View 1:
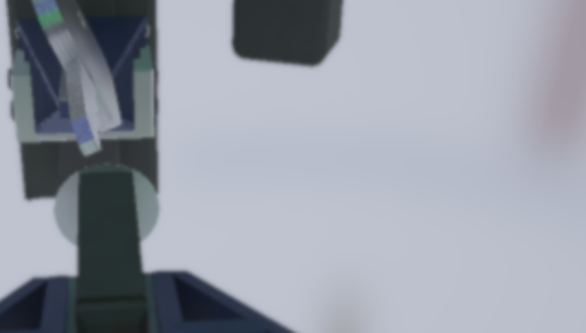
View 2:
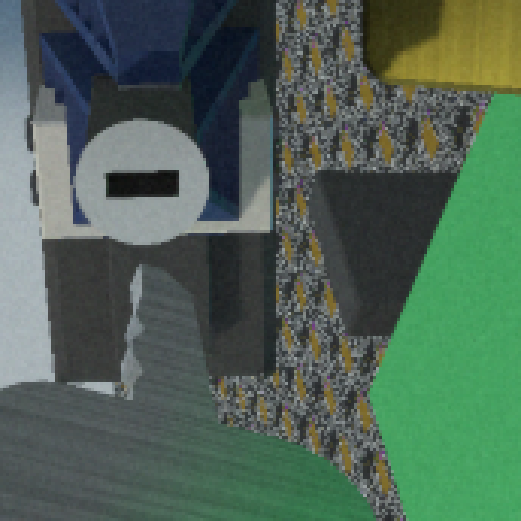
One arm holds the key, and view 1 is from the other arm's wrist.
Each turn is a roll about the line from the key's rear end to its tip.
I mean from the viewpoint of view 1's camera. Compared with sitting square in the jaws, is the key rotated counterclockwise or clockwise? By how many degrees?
Counterclockwise, 23°
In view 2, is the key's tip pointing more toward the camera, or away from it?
Away
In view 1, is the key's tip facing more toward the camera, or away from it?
Toward
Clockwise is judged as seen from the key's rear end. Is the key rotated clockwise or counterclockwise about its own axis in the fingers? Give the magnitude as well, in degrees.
Clockwise, 23°
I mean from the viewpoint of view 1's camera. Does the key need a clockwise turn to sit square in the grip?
Yes
